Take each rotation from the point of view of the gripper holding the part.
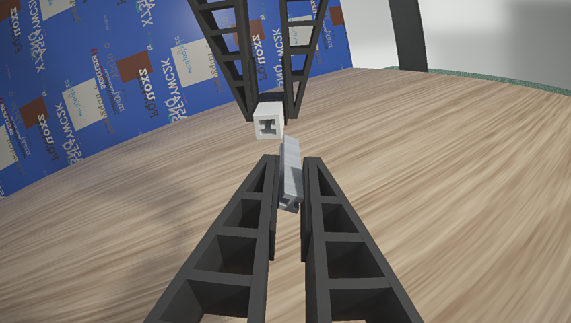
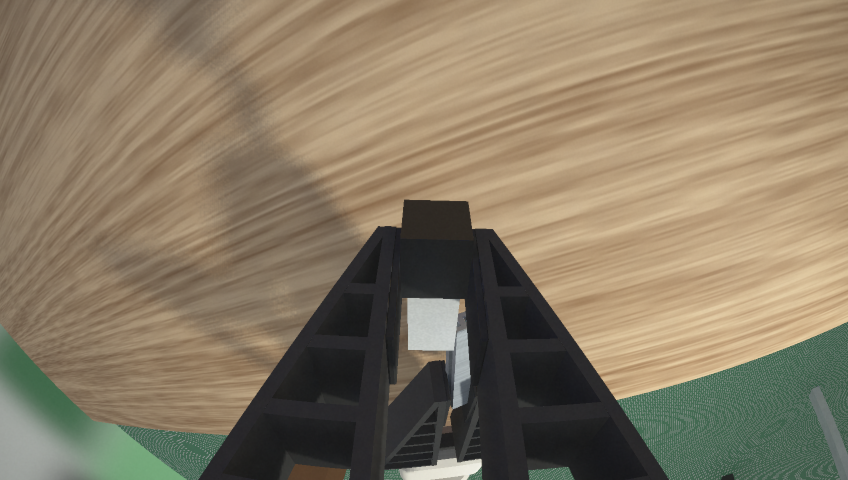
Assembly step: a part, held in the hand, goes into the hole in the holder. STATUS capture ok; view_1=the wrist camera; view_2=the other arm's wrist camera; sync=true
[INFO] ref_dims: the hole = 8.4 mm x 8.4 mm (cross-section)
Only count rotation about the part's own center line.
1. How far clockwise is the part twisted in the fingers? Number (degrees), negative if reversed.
17
